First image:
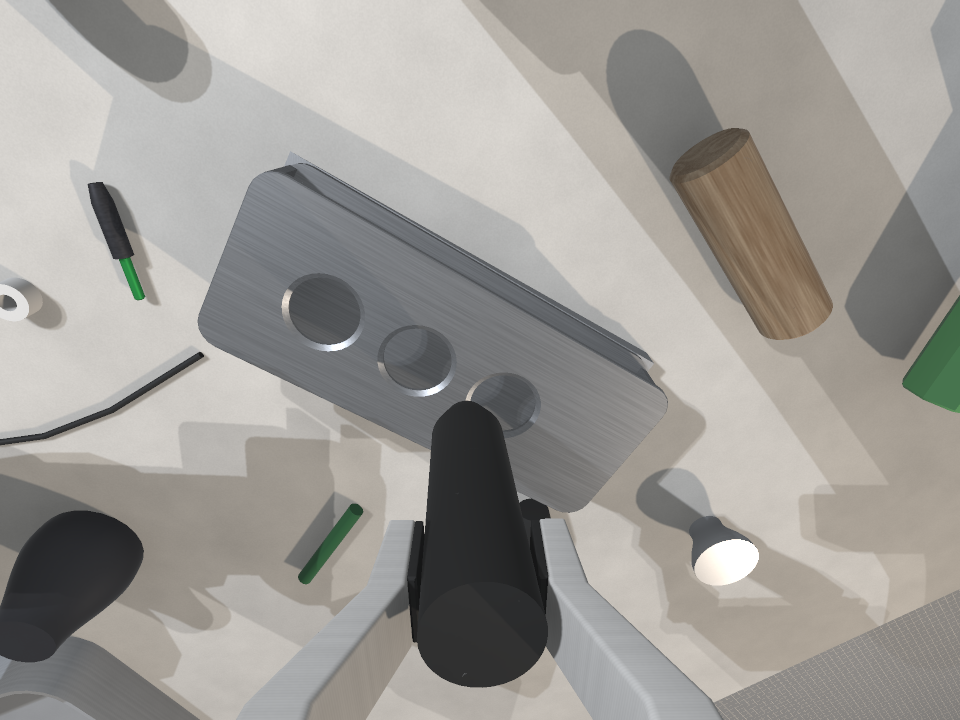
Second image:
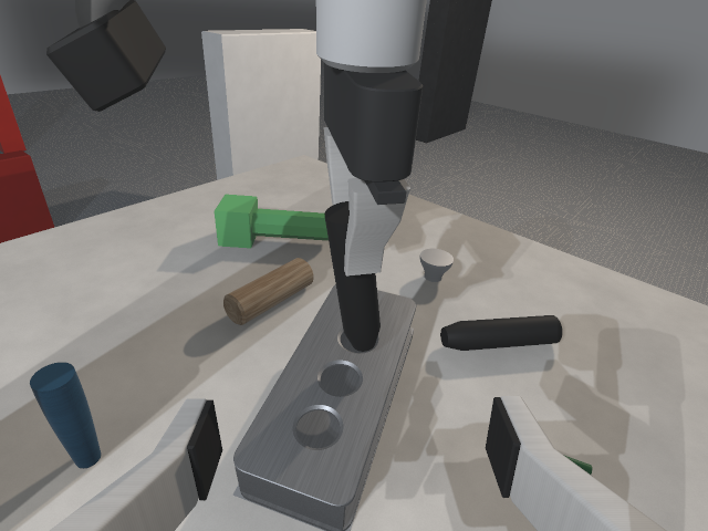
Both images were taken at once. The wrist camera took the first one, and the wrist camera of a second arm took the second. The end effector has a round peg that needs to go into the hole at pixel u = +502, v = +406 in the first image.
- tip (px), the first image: (466, 420)
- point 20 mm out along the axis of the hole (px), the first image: (505, 434)
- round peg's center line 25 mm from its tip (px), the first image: (468, 450)
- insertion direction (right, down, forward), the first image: [-0.01, -0.43, 0.90]
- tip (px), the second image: (363, 342)
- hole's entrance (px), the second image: (358, 338)
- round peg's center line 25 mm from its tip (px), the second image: (360, 315)
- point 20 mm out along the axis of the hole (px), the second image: (359, 318)
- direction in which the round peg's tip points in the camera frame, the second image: [0.10, 0.80, 0.58]
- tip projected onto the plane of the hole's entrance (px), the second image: (362, 352)
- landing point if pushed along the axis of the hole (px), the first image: (466, 407)

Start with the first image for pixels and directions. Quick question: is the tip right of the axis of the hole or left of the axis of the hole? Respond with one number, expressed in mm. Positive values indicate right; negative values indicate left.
-14.4

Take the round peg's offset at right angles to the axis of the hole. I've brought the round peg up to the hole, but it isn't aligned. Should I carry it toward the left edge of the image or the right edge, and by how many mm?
The right edge, 14.4 mm

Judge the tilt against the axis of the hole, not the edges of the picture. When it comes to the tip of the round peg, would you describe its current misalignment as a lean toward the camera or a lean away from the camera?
Away

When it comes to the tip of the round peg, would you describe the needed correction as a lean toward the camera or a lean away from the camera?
Toward

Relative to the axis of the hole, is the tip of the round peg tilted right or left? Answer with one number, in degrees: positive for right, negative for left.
-3
